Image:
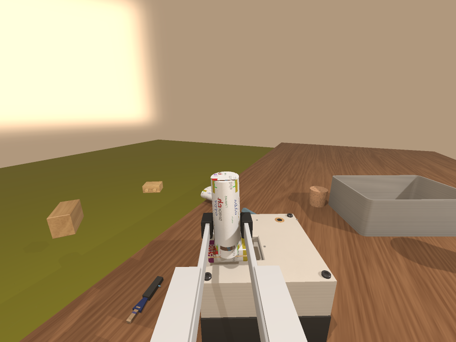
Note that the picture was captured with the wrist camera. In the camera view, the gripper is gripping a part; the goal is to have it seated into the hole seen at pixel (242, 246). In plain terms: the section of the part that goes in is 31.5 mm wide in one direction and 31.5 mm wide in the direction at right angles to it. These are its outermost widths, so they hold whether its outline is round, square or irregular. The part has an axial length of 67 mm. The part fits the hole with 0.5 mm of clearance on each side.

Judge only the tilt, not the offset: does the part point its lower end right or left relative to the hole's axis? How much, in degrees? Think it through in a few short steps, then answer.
Lower end at (228, 251)
50 mm back along its center line: (225, 196)
If it were straight, that would be at (227, 198)
The difference has a component of 2.4 px left
At about 1.23 px/mm, that's 2.4 / 1.23 = 2.0 mm
Its top leans asin(2.0 / 50) = 2° that way, so its lower end points right
=> right, 2°

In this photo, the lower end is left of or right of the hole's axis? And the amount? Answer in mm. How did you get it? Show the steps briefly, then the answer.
Lower end at (228, 251), hole at (242, 246)
Gap along the axis ≈ 2.4 mm
Pushed straight in, it lands at (228, 253)
Its miss has a component of 14.7 px left
Scale that way ≈ 1.12 px/mm
Offset = 14.7 / 1.12 = 13.1 mm
=> left, 13.1 mm

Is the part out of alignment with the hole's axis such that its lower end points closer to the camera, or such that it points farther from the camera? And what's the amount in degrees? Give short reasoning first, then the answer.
If it were straight, the part would be seen about 51° from end-on
It's seen about 58° from end-on
Its top leans 58 - 51 = 7° farther from the camera, so its lower end points closer to the camera
=> closer, 7°

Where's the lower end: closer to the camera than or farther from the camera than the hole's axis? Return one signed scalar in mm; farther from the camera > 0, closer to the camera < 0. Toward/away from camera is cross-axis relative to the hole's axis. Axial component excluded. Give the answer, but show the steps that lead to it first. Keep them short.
Lower end at (228, 251), hole at (242, 246)
Gap along the axis ≈ 2.4 mm
Pushed straight in, it lands at (228, 253)
Its miss has a component of 7.0 px closer to the camera
Scale that way ≈ 0.75 px/mm
Offset = 7.0 / 0.75 = 9.3 mm
=> -9.3
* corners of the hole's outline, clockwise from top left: (225, 236), (257, 235), (263, 259), (225, 259)
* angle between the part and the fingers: 94°
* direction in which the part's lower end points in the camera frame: [0.04, 0.98, 0.18]
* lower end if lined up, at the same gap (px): (242, 244)
